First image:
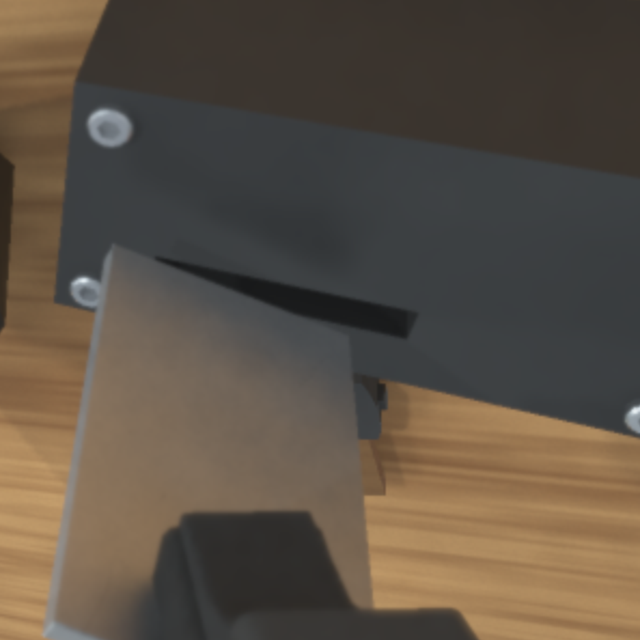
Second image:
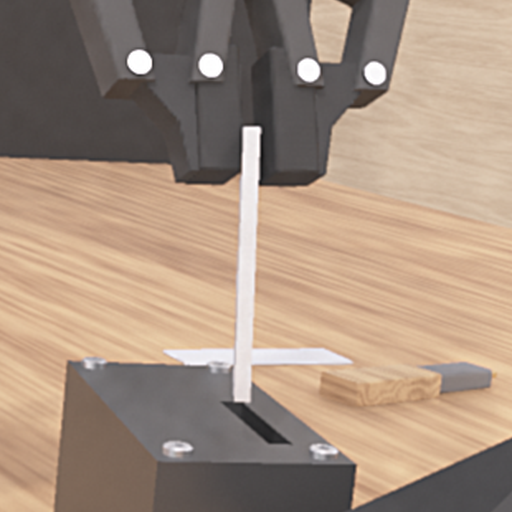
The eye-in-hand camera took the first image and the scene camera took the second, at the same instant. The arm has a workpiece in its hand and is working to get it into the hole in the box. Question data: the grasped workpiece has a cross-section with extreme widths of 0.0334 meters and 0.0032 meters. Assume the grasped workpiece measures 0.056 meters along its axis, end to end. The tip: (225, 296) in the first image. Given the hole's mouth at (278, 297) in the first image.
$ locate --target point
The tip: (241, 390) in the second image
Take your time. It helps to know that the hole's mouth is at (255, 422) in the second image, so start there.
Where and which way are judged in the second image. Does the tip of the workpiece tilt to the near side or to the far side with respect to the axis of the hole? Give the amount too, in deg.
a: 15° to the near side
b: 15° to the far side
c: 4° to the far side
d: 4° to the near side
d
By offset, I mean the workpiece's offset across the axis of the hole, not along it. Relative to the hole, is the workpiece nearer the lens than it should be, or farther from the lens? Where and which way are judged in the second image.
Nearer
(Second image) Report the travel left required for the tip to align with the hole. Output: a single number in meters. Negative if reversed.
-0.0037
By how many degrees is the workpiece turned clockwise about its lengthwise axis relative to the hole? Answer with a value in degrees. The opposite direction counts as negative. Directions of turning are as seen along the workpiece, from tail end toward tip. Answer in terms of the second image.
17
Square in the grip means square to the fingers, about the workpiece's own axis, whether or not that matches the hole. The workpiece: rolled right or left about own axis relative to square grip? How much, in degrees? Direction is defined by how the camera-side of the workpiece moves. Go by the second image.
left, 17°
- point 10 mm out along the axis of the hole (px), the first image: (271, 347)
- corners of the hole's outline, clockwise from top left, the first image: (154, 256), (419, 312), (407, 339), (150, 282)
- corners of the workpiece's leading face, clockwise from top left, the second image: (232, 378), (247, 379), (250, 402), (234, 402)
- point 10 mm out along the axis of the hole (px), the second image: (259, 377)
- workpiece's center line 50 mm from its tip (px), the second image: (249, 154)
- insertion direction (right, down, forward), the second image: [-0.11, 0.98, 0.17]
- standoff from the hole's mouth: 0.0088 m
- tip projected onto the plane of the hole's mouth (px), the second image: (236, 430)
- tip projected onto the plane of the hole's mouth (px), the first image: (233, 253)
